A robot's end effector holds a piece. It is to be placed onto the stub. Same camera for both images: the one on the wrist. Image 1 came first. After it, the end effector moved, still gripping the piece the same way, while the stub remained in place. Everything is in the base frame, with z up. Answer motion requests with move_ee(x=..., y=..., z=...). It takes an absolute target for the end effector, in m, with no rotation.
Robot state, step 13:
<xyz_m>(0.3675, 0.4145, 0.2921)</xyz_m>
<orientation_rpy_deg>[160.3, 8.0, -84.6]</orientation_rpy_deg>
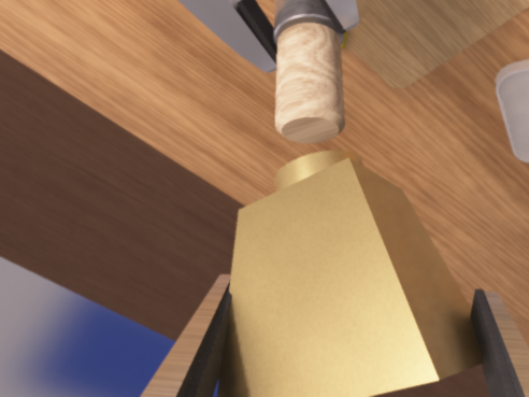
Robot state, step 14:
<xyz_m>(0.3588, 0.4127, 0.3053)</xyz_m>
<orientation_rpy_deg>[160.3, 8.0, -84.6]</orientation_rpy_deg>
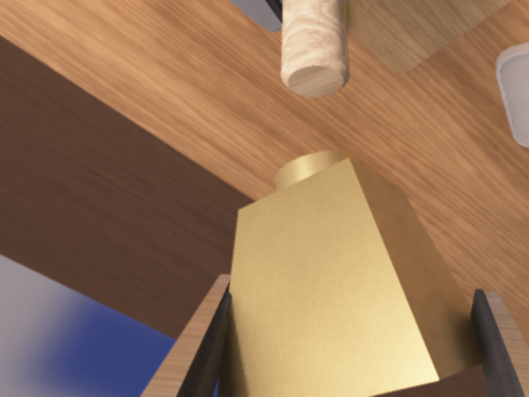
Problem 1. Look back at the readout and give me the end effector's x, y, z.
(0.3588, 0.4127, 0.3053)
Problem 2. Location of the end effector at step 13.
(0.3675, 0.4145, 0.2921)
